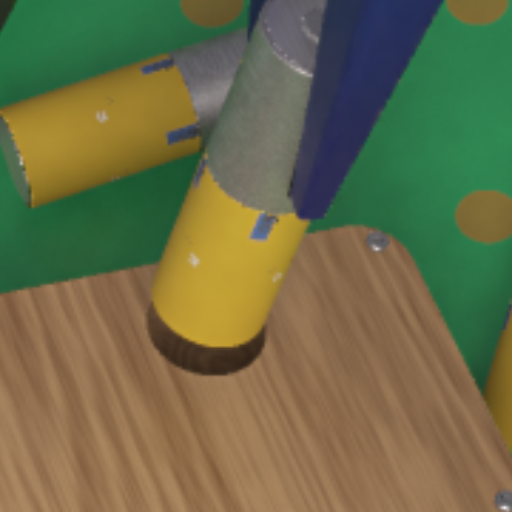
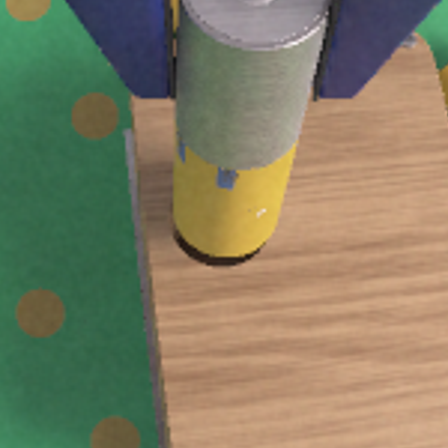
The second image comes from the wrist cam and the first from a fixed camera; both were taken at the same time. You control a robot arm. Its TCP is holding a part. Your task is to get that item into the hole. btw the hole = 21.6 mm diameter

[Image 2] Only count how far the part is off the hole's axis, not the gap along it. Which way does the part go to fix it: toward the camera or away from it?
Away from the camera, 1 mm.
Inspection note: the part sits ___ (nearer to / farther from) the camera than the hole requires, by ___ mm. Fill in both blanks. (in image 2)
Nearer to, 1 mm
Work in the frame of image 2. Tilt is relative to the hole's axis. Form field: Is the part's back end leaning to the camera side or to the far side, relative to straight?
The back end leans 6.0° to the far side.
